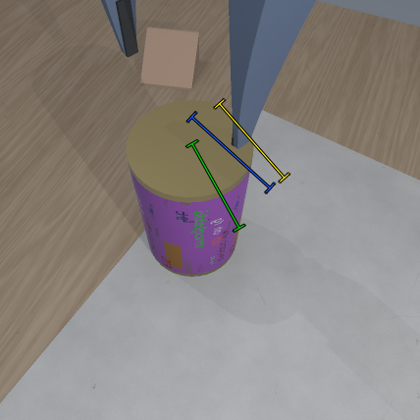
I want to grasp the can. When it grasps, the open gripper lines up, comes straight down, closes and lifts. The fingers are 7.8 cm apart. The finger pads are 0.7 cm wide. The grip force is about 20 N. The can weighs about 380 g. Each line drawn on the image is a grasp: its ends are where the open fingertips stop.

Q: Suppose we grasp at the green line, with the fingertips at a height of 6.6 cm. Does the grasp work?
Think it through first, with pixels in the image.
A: Open fingertips: [192, 143] and [239, 228]
Way in: clear.
The fingers overlap it by 4.4 cm from their tips.
Width at the pads: 6.8 cm
Once gripped, the pads press on it about 20° from head-on.
Weight: about 380 g
Center of mass: [191, 198], 1.6 cm horizontally from the middle of where it's gripped
The pads can hold that.
Answer: Yes.
